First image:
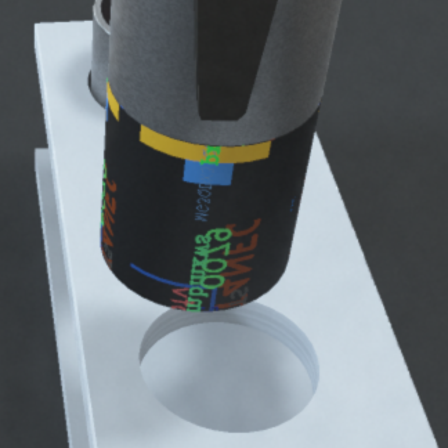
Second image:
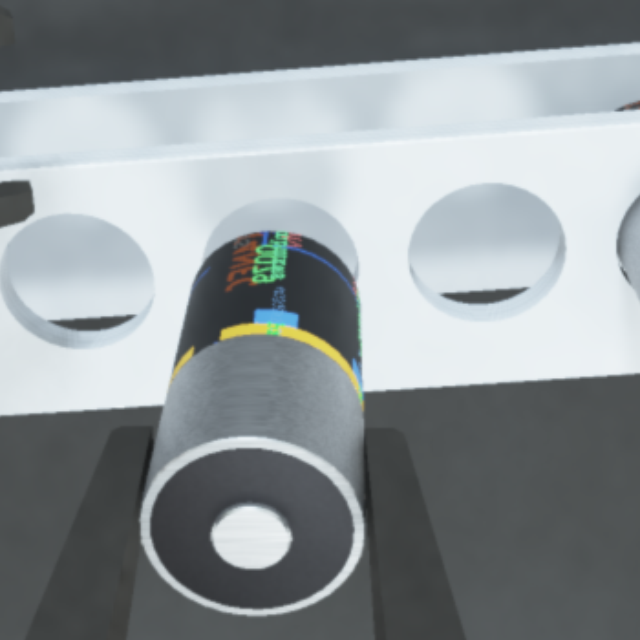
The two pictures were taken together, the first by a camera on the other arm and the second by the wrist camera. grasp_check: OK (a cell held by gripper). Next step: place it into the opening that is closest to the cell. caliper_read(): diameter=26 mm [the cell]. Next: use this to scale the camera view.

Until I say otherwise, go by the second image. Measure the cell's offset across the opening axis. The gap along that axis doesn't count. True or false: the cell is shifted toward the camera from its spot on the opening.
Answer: True

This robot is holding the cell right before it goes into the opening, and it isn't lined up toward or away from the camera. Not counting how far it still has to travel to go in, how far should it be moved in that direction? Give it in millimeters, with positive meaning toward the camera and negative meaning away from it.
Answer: -7.4 mm
